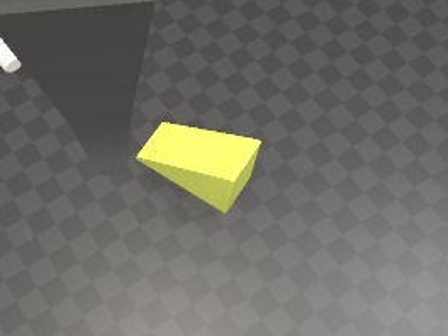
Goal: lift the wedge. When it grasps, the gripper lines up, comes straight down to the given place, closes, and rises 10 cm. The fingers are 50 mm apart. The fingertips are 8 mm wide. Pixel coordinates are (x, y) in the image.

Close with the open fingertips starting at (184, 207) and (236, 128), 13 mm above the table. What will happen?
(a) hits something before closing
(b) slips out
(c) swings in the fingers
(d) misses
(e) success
e
